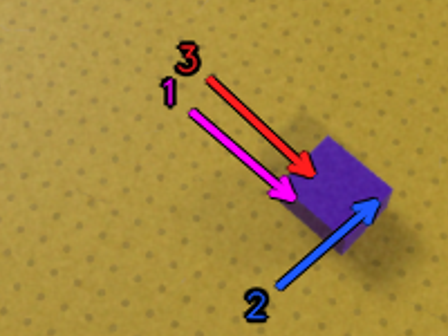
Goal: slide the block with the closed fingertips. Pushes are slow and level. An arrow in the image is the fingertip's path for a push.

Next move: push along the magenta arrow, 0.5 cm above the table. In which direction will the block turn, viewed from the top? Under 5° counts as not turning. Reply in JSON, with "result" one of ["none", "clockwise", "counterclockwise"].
{"result": "counterclockwise"}
